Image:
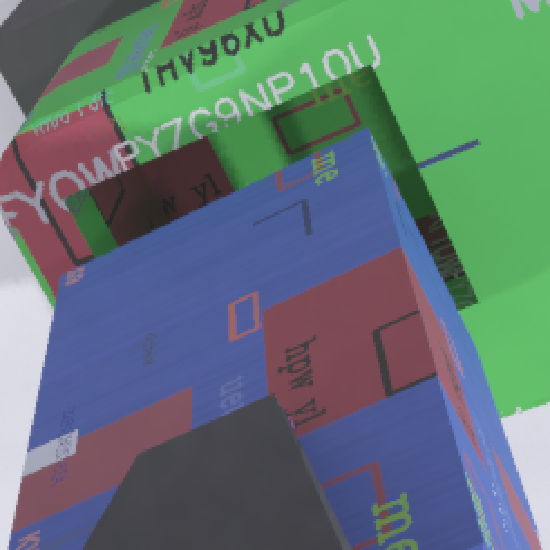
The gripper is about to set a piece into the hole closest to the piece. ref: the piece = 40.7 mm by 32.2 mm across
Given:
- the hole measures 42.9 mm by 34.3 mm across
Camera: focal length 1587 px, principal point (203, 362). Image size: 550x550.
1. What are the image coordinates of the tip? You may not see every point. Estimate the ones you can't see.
(270, 309)
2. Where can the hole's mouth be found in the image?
(270, 250)
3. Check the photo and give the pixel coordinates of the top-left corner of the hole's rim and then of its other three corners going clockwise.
(62, 198), (371, 63), (479, 302), (181, 415)
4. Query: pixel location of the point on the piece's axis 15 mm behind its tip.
(275, 366)
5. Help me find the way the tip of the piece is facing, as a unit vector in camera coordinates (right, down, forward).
[0.00, -0.46, 0.89]
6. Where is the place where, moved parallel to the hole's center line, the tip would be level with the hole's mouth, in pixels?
(277, 273)
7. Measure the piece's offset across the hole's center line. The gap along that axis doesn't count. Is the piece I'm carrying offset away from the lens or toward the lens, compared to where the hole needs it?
It's offset away from the lens.
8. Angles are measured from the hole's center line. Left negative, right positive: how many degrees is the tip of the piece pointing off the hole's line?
-7°
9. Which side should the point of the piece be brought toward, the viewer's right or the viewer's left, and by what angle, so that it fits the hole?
The viewer's right, 7°
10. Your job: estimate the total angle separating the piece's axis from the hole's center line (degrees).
7
